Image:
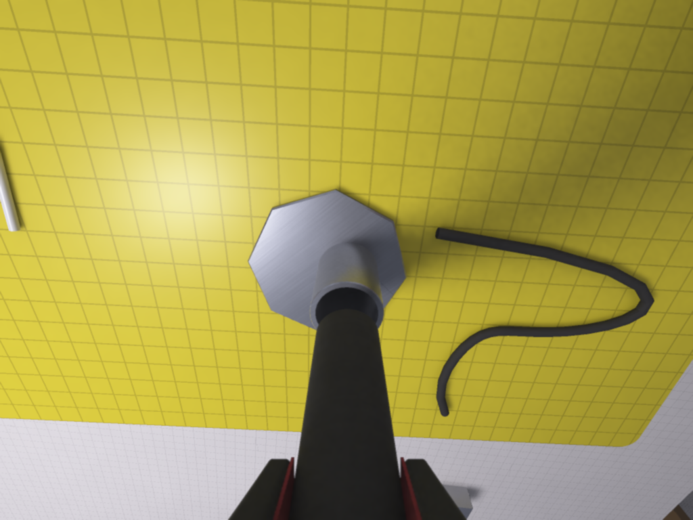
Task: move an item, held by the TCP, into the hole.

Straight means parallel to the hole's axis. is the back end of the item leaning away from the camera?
no
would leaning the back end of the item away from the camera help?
yes
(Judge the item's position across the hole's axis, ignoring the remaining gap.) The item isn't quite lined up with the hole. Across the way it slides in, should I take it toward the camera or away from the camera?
toward
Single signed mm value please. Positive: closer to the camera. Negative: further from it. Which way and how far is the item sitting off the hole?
-2.5
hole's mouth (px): (346, 314)
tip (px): (347, 336)
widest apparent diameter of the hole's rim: 63 px
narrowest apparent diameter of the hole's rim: 52 px
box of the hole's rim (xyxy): [315, 287, 378, 339]
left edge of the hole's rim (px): (315, 313)
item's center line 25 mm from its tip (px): (347, 377)
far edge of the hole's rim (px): (346, 339)
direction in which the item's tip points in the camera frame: [0.00, -0.40, 0.92]
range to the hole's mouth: 15.4 cm
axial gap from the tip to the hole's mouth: 12.5 mm
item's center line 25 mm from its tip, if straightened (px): (346, 381)
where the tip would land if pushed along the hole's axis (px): (347, 318)
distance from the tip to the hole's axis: 2.6 mm
